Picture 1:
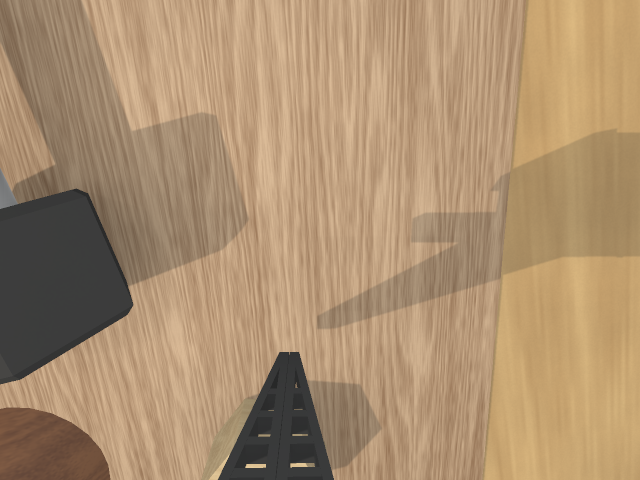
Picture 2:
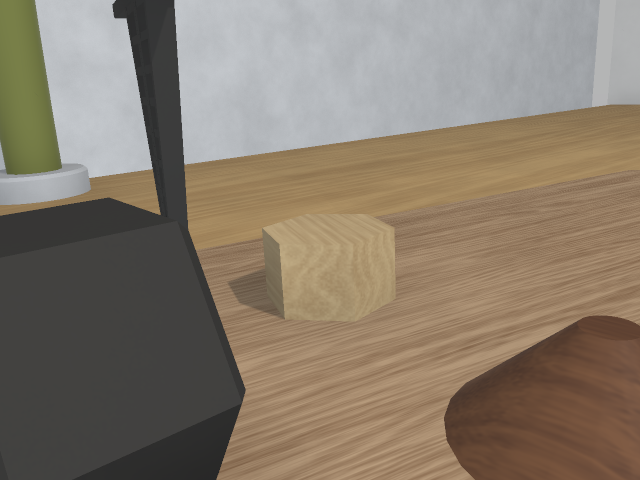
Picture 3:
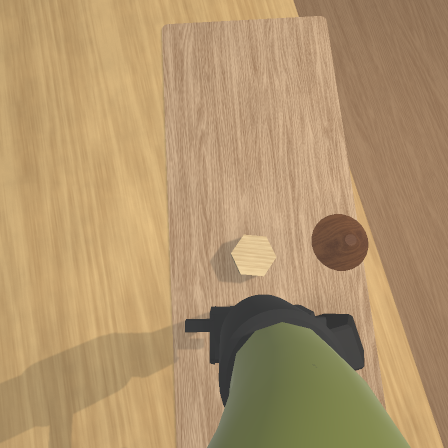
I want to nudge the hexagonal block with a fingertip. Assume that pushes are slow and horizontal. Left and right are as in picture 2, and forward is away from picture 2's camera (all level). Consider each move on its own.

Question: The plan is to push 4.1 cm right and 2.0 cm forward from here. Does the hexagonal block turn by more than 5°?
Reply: Yes.

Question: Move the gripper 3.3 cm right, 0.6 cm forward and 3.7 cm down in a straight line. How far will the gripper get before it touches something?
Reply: About 2.3 cm

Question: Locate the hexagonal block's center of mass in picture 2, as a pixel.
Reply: (328, 263)

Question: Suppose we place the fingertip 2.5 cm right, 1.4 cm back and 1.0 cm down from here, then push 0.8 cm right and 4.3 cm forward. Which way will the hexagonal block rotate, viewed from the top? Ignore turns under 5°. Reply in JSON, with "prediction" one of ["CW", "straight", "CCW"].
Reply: {"prediction": "CW"}

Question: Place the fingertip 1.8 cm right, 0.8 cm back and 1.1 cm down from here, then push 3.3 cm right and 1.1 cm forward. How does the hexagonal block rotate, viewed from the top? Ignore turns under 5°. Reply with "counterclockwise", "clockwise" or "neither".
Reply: counterclockwise

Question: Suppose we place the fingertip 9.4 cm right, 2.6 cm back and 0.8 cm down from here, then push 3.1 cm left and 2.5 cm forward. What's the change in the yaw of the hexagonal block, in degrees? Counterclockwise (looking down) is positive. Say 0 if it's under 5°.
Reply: -14

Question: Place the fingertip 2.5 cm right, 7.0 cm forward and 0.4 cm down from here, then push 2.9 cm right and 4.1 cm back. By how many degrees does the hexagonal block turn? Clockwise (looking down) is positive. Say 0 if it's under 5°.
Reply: 12

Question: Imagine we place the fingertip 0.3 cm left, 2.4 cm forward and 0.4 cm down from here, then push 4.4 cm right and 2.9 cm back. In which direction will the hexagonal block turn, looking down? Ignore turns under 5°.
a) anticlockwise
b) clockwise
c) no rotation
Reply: a

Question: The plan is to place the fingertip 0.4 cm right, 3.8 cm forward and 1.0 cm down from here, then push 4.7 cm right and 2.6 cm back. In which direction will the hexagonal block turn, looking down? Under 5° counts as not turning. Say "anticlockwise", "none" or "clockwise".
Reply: anticlockwise
